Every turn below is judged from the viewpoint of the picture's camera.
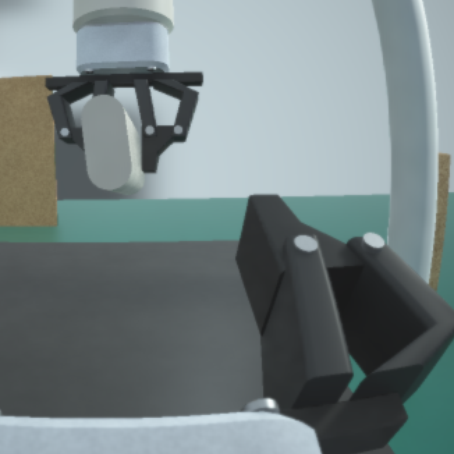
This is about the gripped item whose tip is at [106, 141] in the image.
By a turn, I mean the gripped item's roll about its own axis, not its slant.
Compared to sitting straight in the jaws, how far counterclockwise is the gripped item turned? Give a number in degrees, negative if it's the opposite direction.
7.3
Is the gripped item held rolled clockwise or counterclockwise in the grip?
Counterclockwise
